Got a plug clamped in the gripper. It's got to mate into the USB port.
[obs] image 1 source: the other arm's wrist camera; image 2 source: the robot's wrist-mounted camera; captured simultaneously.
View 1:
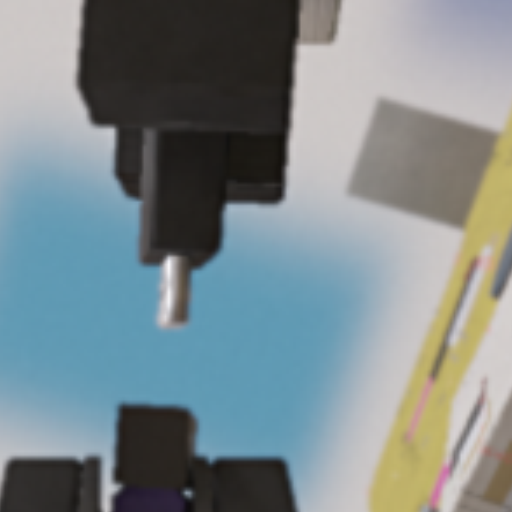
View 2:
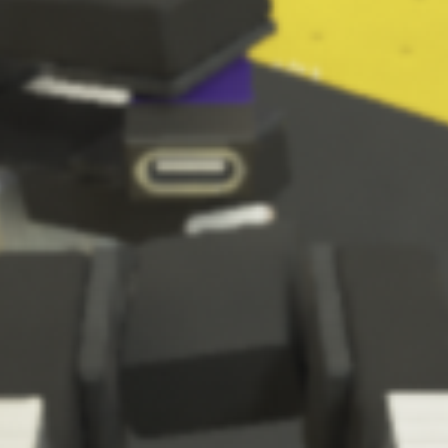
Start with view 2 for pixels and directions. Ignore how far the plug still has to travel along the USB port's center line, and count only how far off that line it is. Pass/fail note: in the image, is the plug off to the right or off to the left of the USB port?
Off to the right
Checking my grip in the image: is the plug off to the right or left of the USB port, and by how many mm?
Right, 3.7 mm
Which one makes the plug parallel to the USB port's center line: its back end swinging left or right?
Right
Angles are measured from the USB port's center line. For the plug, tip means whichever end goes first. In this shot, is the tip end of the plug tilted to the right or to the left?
It's tilted to the right.
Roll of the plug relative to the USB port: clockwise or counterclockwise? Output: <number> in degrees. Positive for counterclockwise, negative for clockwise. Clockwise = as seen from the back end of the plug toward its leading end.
13
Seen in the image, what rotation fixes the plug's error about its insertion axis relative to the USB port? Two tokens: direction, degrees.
clockwise 13
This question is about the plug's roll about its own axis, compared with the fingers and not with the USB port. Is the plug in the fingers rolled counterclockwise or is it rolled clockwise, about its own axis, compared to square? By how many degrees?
Counterclockwise, 12 degrees
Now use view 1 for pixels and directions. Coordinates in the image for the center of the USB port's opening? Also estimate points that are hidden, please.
(160,409)
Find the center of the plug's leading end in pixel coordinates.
(173,326)
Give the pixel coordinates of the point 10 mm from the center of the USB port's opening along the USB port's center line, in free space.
(167,312)
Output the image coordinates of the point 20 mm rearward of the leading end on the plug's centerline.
(184,135)
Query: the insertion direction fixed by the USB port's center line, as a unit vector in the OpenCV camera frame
[-0.07, 1.00, -0.05]
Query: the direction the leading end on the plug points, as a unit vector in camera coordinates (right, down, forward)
[-0.06, 1.00, 0.03]
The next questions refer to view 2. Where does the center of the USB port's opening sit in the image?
(190,171)
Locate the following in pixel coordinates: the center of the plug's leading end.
(230,221)
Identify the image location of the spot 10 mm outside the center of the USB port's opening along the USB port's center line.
(189,223)
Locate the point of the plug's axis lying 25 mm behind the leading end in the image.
(209,388)
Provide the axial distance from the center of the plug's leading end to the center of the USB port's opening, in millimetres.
9.2 mm
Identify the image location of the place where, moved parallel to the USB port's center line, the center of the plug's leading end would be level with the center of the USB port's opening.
(228,173)
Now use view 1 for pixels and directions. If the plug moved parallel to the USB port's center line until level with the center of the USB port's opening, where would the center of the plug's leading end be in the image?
(167,412)
